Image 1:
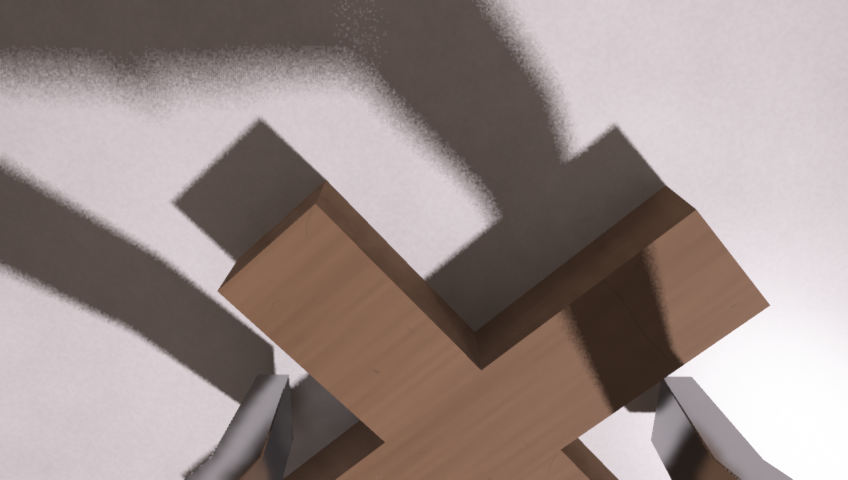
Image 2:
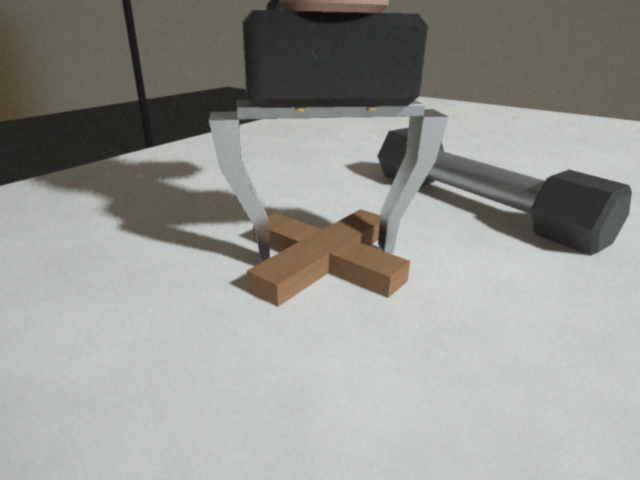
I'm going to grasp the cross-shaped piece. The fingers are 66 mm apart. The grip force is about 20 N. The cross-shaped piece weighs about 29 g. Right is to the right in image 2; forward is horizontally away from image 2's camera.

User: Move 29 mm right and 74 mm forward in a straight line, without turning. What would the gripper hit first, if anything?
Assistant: The cross-shaped piece
